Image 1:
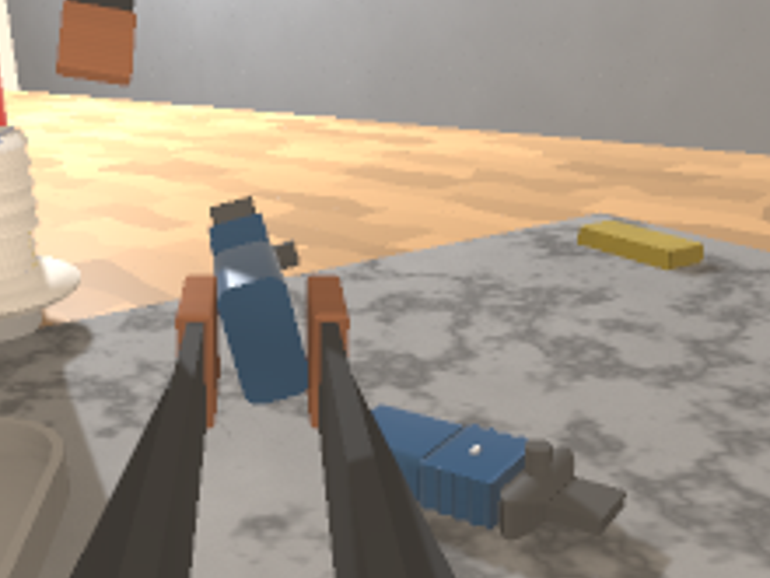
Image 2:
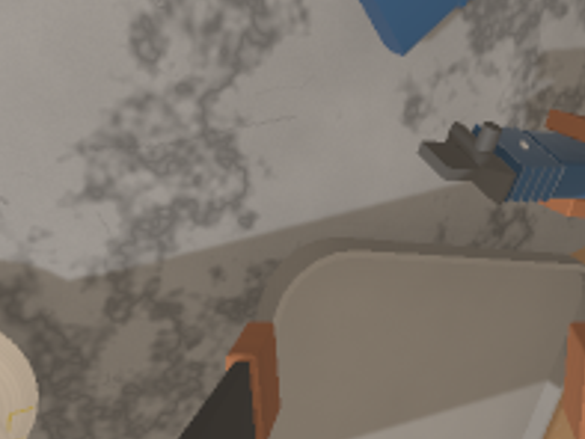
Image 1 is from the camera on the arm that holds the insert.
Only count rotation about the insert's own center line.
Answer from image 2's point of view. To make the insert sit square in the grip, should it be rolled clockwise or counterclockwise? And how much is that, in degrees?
Counterclockwise, 15°

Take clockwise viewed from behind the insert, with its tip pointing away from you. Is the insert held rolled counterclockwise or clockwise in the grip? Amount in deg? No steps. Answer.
Counterclockwise, 15°

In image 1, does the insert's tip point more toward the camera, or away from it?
Away
